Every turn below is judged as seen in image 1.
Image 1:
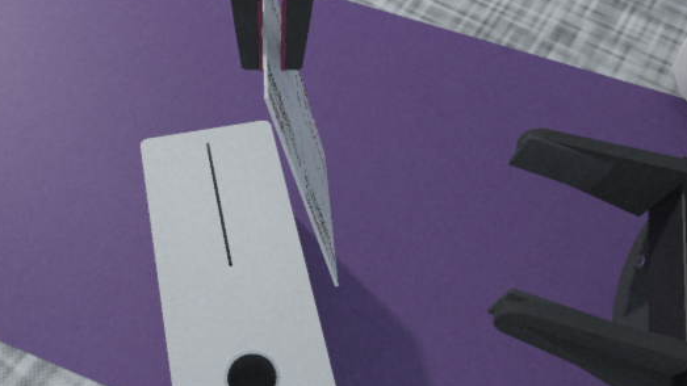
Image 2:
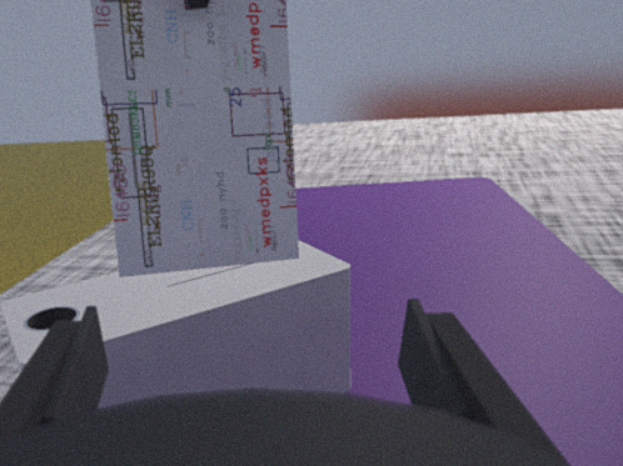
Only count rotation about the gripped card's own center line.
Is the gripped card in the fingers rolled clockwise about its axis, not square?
no
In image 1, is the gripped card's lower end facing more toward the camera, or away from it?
away
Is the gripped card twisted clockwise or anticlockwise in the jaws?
anticlockwise
